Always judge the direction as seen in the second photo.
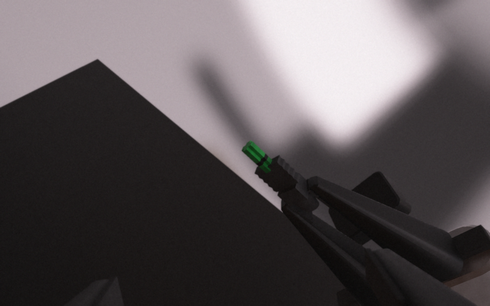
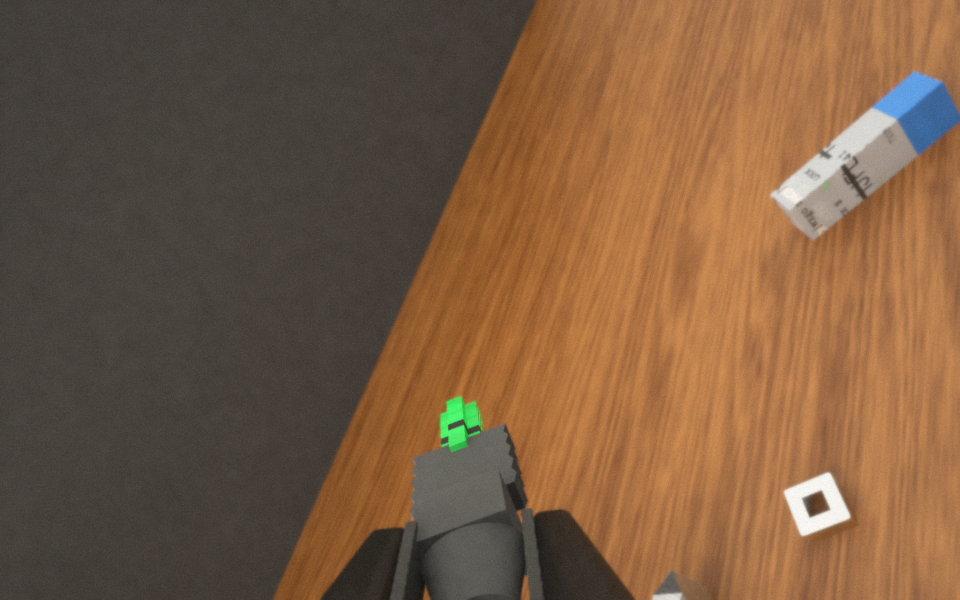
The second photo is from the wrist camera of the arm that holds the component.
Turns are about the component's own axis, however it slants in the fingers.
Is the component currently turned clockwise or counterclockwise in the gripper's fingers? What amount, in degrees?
counterclockwise, 13.4°

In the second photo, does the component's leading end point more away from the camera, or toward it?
away
